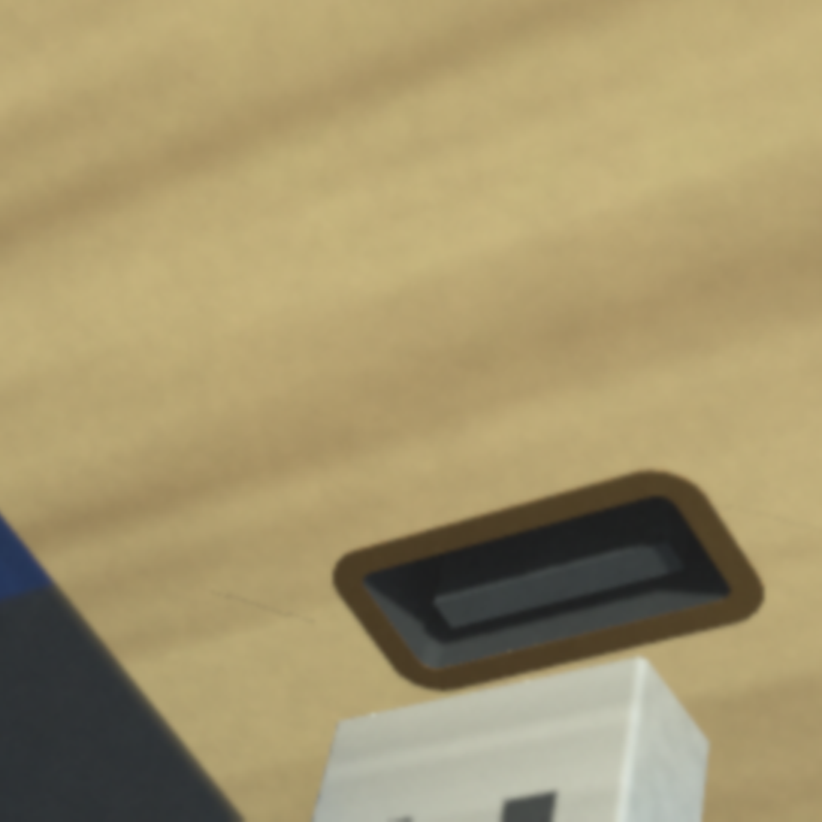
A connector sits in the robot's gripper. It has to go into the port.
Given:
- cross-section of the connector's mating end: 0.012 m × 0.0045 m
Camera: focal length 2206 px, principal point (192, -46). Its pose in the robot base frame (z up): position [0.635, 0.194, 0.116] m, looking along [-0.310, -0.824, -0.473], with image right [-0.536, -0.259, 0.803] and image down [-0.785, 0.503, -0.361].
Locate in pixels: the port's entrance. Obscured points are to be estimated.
(541, 585)
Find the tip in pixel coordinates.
(518, 728)
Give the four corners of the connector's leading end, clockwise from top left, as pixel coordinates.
(334, 716), (645, 649), (713, 740), (403, 799)
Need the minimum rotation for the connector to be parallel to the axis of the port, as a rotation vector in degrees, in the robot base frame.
[2, 0, -2]
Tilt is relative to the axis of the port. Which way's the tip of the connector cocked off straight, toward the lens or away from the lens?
Toward
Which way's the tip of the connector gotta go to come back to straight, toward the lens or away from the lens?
Away
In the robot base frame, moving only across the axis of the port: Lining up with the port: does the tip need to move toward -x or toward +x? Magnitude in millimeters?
-x, 0.2 mm
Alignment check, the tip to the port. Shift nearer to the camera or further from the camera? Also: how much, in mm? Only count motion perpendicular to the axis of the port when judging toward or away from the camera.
Further, 0.3 mm
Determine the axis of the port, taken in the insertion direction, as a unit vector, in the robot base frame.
[0.00, -1.00, 0.00]
